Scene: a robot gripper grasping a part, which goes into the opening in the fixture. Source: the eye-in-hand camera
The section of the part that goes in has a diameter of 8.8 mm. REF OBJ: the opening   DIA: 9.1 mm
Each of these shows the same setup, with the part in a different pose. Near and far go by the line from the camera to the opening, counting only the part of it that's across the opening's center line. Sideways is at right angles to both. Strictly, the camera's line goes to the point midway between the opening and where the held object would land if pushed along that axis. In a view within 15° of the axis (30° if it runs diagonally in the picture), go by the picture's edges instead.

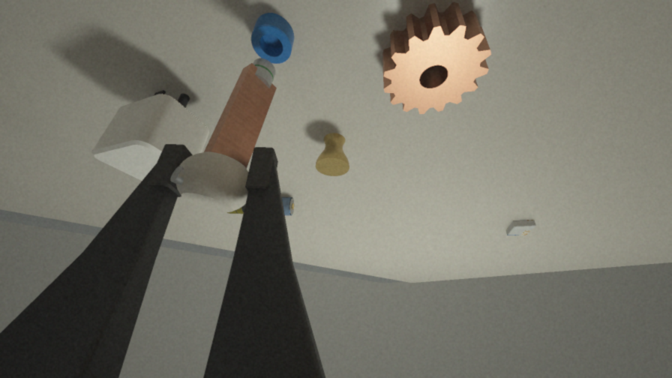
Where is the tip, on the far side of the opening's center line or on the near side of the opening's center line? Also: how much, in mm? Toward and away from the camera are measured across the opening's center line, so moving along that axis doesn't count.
Far side, 2.0 mm
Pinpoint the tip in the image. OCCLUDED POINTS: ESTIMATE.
[264, 67]
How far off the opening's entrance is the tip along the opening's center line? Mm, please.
11.0 mm

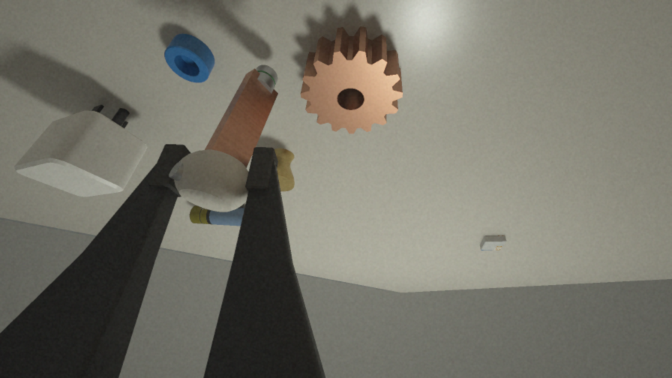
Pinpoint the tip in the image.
[267, 74]
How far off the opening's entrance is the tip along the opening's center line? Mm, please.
0.6 mm

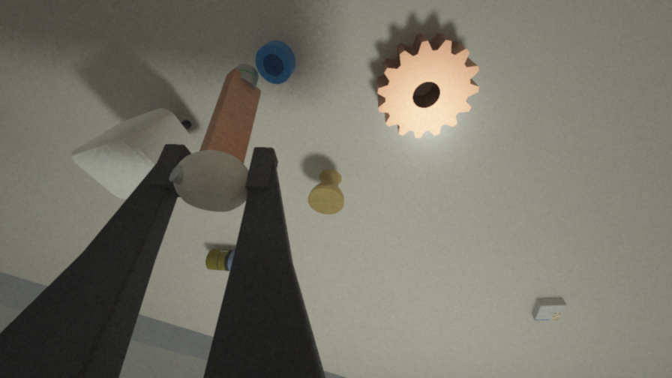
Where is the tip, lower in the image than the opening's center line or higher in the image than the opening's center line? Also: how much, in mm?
Higher, 0.2 mm
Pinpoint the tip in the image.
[247, 73]
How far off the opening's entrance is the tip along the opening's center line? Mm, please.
12.4 mm

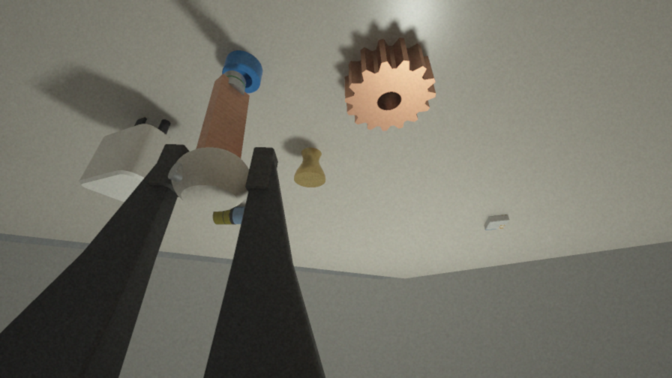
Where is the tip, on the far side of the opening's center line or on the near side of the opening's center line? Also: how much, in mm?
Near side, 4.9 mm
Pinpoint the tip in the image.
[234, 80]
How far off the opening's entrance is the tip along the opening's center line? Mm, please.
7.3 mm

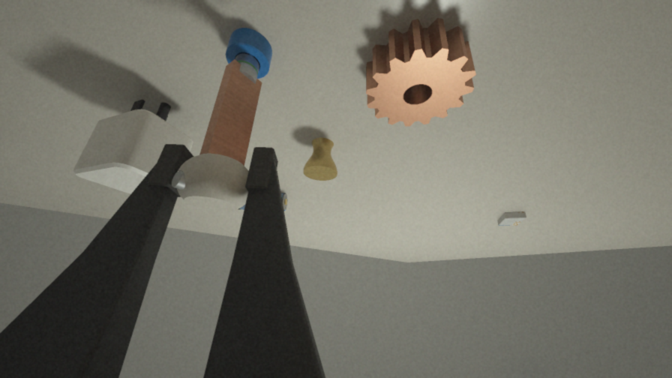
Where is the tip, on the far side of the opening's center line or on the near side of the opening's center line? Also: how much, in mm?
0.0 mm
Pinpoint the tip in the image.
[247, 63]
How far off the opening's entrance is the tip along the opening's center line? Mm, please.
0.2 mm

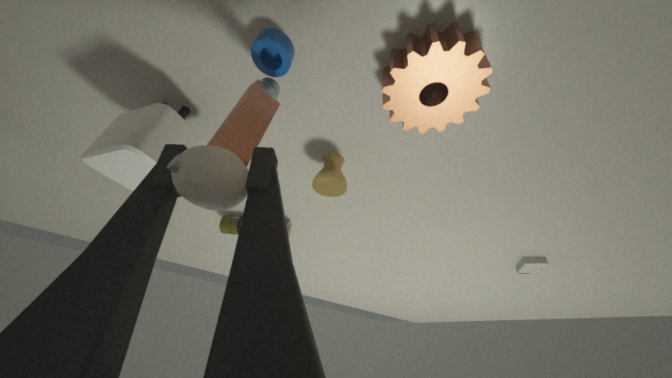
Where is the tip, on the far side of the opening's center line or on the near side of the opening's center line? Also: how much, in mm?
Far side, 7.2 mm
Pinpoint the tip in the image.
[270, 87]
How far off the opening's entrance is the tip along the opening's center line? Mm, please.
6.2 mm

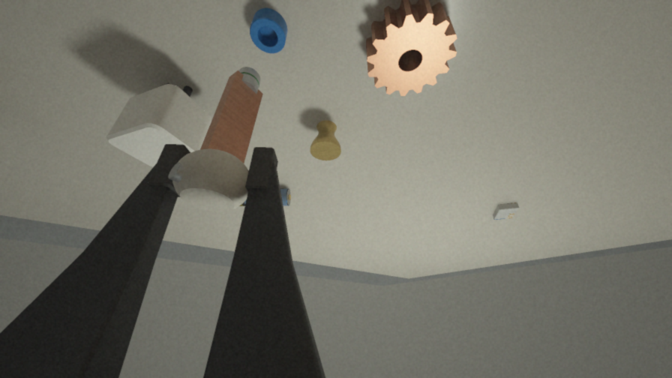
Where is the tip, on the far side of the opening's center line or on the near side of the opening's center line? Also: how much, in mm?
Far side, 1.5 mm
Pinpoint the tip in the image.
[249, 76]
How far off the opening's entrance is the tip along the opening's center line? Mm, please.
27.5 mm

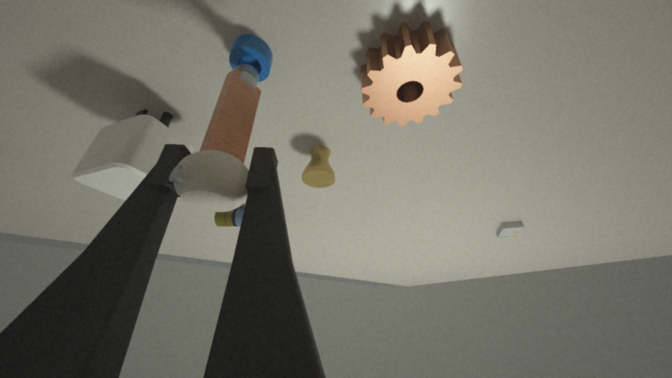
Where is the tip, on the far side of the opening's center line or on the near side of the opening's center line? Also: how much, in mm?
0.0 mm
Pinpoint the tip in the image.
[247, 73]
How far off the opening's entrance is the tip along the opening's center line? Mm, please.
4.5 mm
